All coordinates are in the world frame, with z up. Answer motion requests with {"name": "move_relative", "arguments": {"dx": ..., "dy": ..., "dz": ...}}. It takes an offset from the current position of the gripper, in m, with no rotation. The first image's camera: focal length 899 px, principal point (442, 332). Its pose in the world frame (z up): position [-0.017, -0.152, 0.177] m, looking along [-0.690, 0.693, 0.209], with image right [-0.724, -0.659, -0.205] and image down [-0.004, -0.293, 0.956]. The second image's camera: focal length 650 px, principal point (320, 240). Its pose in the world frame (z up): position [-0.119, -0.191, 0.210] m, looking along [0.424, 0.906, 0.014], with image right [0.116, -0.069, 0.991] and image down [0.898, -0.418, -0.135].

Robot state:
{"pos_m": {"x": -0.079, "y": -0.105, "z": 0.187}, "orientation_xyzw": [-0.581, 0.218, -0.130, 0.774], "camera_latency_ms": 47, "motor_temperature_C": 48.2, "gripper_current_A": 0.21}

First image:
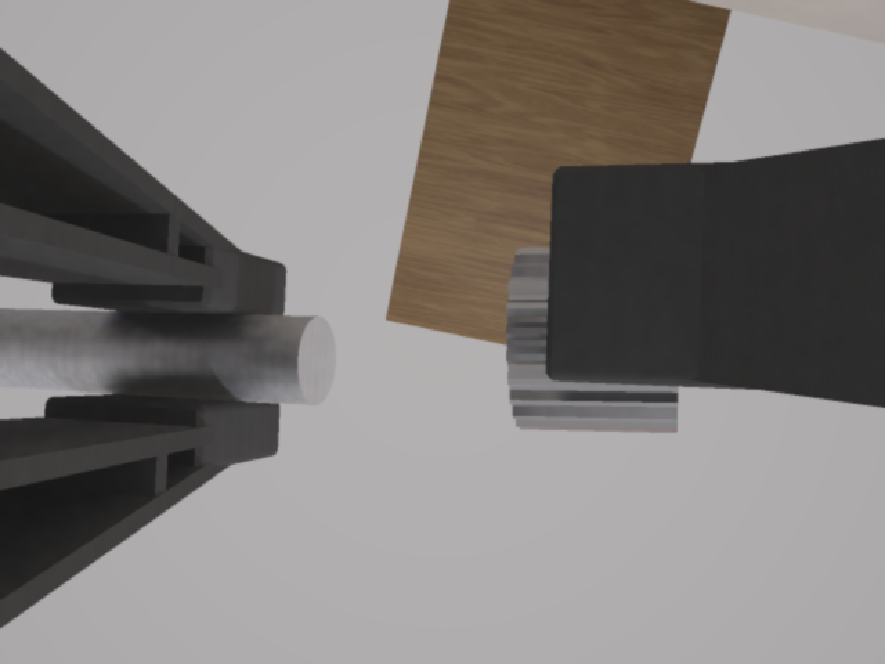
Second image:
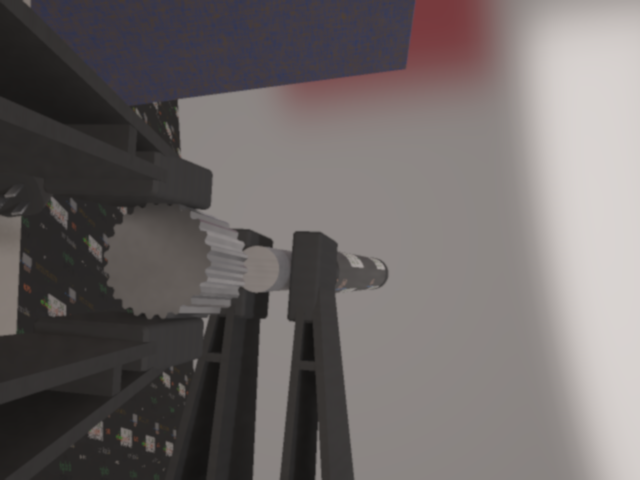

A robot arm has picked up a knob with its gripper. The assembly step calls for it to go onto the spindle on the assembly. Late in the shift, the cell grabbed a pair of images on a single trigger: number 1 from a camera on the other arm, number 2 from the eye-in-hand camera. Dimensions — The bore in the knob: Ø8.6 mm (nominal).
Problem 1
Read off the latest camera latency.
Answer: 47 ms
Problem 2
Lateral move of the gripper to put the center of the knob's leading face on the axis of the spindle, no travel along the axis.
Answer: {"name": "move_relative", "arguments": {"dx": 0.000, "dy": -0.001, "dz": 0.003}}
